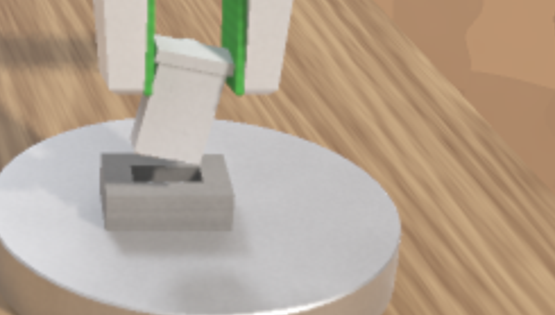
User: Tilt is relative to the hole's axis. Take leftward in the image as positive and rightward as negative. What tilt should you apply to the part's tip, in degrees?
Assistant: -11°

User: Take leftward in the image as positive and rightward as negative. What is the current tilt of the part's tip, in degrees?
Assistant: 11°

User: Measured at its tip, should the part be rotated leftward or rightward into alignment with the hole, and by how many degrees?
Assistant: Rightward, 11°

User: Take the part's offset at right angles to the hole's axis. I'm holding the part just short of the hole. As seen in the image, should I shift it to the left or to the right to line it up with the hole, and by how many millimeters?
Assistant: To the right, 0.6 mm

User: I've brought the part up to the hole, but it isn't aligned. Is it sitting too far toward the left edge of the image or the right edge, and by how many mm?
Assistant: The left edge, 0.6 mm

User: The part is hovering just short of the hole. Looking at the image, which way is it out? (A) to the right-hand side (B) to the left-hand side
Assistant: B

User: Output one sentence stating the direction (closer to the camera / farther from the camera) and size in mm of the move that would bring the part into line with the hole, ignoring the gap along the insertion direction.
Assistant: Move it 6.1 mm farther from the camera.

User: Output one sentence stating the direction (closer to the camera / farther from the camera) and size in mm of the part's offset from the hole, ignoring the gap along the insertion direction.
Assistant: The part is 6.1 mm closer to the camera.

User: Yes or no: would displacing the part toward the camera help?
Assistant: No
